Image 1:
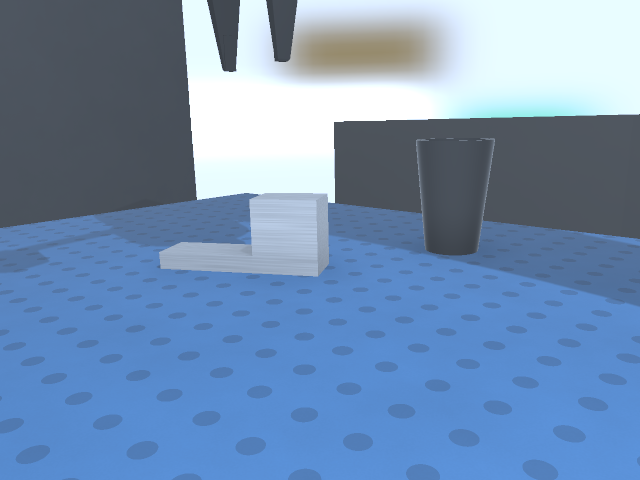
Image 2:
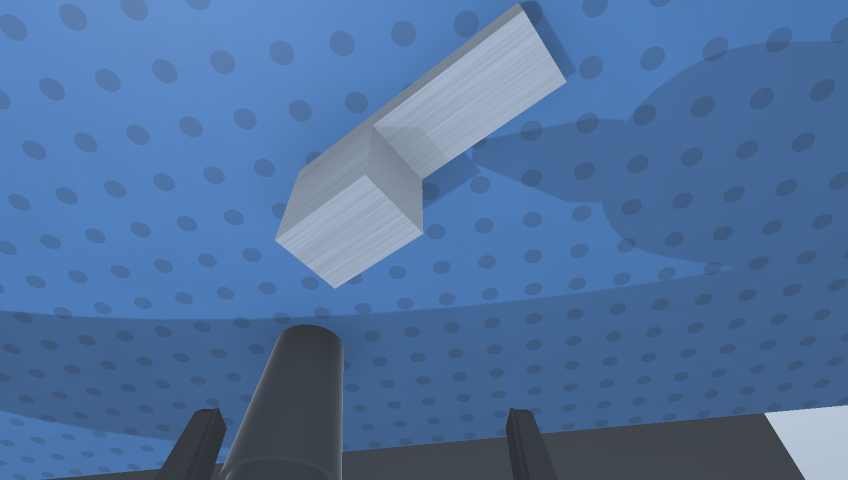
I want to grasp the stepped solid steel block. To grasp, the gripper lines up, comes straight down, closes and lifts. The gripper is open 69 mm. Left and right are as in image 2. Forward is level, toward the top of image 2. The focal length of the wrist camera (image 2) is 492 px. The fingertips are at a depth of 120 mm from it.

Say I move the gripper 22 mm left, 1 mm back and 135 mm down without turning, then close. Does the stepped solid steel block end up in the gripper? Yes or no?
No

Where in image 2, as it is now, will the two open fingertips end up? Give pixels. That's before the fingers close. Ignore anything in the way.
[265, 153] and [416, 155]

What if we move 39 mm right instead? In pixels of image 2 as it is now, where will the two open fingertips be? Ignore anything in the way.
[386, 415] and [667, 415]
